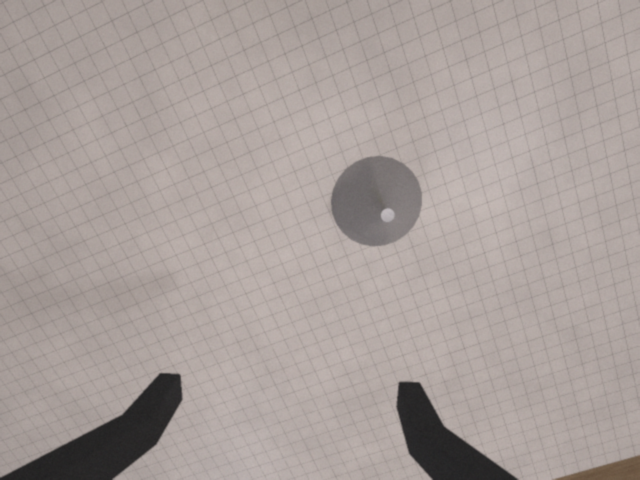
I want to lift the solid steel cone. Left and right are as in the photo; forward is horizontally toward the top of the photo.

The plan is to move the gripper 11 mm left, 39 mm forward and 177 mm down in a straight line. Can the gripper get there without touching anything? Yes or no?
No
